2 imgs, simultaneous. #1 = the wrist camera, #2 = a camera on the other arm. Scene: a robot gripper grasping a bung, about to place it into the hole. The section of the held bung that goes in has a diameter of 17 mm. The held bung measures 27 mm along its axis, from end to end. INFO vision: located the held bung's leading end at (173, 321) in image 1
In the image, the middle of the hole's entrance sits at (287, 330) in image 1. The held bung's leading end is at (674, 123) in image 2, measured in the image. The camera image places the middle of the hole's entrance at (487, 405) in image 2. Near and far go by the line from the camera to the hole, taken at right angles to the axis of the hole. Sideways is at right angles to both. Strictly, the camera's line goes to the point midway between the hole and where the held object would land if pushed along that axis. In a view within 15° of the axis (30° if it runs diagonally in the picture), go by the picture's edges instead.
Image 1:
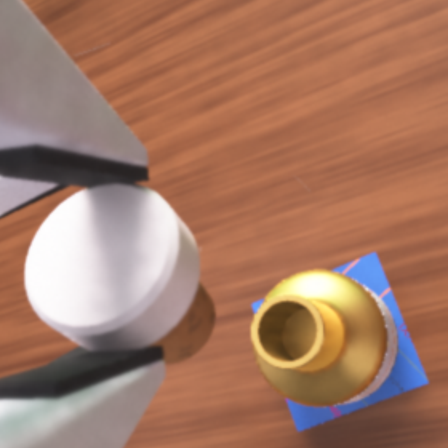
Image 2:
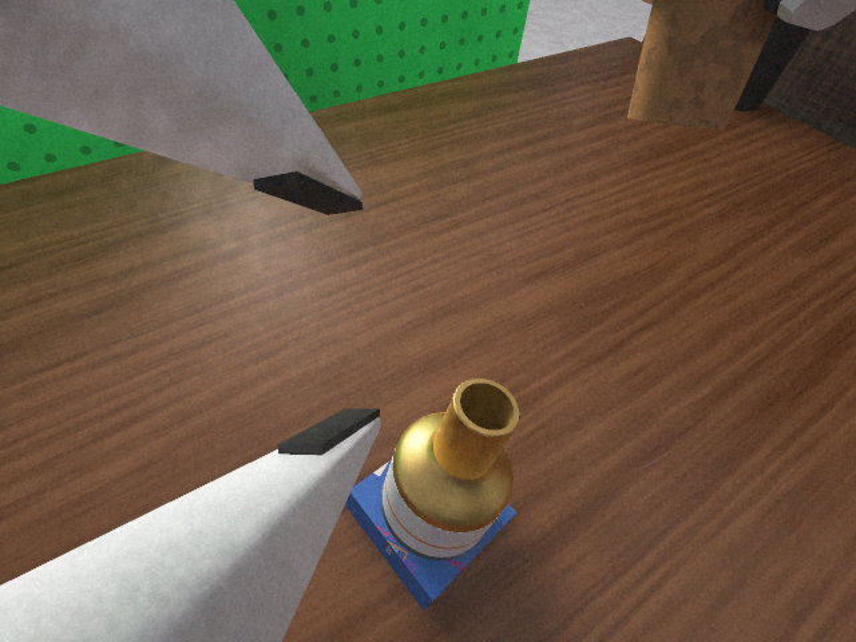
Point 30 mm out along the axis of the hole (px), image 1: (255, 323)
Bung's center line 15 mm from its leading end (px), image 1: (135, 286)
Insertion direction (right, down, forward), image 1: [0.30, 0.12, 0.95]
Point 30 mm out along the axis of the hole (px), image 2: (522, 340)
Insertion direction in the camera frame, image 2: [-0.22, 0.70, 0.68]
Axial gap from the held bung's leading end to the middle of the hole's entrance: 88.1 mm
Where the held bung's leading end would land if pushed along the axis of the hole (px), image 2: (502, 412)
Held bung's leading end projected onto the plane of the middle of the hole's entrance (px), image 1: (299, 343)
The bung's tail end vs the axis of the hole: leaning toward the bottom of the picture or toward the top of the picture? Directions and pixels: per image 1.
Up
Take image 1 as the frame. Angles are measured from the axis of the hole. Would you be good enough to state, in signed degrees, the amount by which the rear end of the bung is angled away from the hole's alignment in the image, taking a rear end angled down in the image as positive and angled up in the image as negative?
-17°
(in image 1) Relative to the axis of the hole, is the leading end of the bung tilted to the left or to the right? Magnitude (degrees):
1 degree right
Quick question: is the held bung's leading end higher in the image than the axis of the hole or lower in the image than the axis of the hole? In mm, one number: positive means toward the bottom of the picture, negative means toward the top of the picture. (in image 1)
+3.4
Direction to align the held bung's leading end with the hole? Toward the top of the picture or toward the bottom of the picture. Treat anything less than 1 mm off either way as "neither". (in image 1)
Up
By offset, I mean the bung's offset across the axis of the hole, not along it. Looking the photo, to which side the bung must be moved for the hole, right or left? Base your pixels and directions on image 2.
Left
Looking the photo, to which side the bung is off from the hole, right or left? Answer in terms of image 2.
Right
